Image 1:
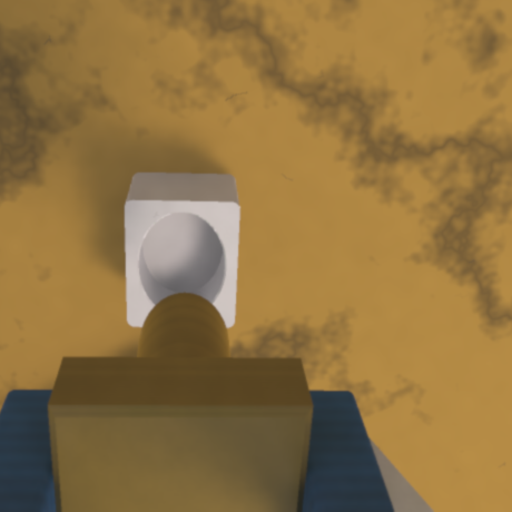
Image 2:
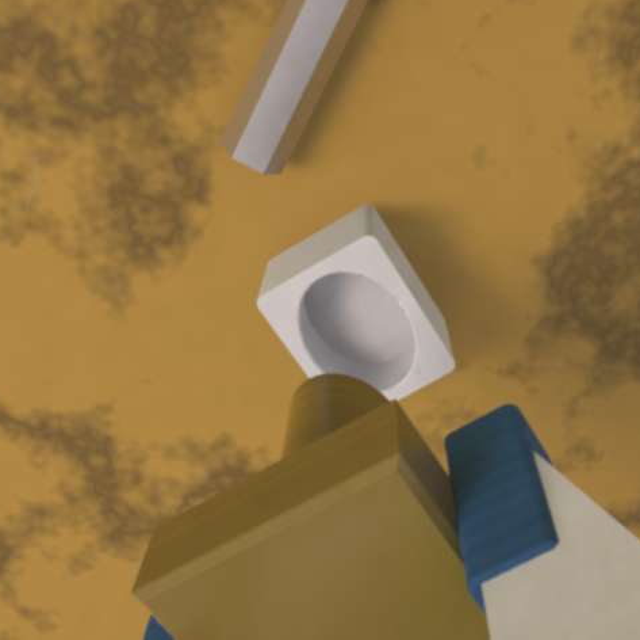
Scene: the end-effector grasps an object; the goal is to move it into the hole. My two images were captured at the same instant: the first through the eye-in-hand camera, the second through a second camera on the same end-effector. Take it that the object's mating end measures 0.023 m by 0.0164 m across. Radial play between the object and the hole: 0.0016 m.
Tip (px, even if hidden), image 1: (184,346)
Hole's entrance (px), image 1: (181,266)
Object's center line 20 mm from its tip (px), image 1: (182,419)
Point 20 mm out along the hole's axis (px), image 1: (179,311)
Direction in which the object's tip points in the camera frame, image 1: [-0.04, -0.37, 0.93]
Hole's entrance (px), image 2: (358,334)
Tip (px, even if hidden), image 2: (351,434)
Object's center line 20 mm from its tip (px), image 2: (348,522)
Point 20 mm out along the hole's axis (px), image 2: (358,388)
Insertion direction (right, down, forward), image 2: [-0.05, -0.37, 0.93]
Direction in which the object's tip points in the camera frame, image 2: [-0.04, -0.37, 0.93]
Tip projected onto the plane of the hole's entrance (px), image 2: (352,338)
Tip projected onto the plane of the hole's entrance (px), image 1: (187,266)
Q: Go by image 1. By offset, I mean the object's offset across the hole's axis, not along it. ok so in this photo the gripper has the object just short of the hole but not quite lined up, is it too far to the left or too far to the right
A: too far to the right
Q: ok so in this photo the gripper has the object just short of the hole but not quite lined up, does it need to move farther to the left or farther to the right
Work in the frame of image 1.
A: farther to the left
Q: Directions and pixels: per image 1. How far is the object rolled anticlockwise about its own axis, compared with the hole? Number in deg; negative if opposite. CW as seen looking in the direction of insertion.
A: 0.0
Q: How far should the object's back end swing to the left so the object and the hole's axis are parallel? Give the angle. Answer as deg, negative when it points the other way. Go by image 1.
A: 0.4
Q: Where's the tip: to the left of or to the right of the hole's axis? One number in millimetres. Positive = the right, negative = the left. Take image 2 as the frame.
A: -1.0
